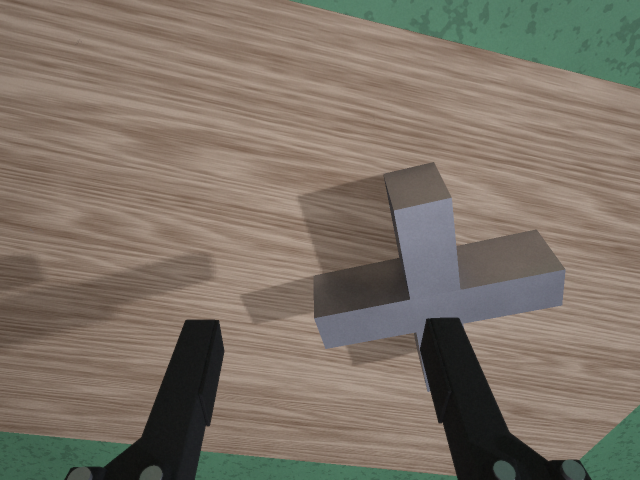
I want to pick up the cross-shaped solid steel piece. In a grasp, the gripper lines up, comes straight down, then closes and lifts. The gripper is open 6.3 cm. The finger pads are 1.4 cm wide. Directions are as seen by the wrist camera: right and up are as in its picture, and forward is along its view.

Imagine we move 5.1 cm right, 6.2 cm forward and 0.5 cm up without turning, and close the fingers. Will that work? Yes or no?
No
